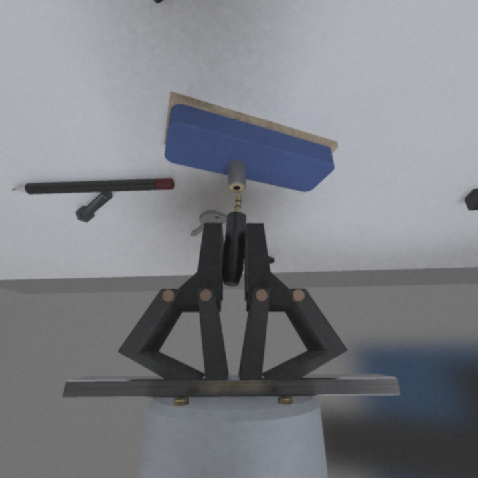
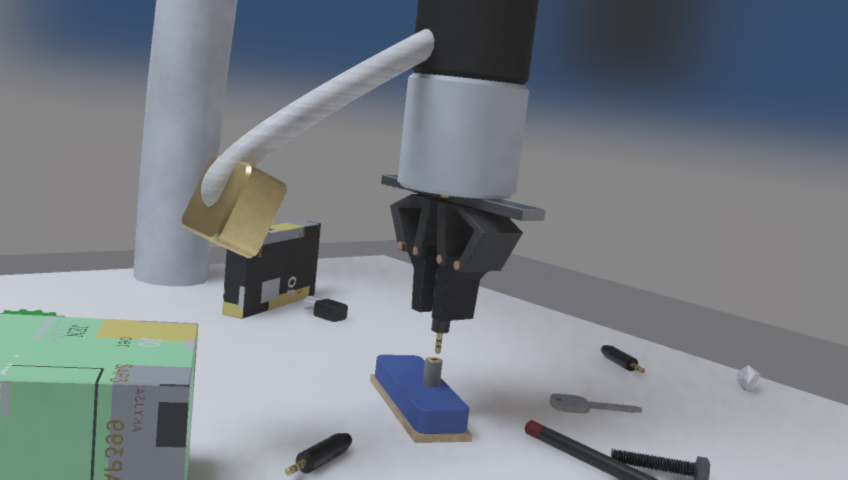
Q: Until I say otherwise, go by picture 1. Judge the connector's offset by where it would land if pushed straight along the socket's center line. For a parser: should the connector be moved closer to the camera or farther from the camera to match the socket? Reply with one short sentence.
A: It should be moved closer to the camera.

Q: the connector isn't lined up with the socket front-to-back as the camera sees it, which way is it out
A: back, away from the camera

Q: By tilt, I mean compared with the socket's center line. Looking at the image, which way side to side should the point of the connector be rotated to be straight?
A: Left

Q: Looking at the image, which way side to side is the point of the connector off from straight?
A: Right

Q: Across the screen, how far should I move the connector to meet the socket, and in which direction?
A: 1.1 mm to the left

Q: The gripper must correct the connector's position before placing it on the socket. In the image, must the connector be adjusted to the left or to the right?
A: To the left

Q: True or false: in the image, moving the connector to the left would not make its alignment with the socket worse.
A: True

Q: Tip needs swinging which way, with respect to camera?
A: Toward the camera.

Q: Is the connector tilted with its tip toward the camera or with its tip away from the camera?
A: It's tilted 4° with its tip away from the camera.
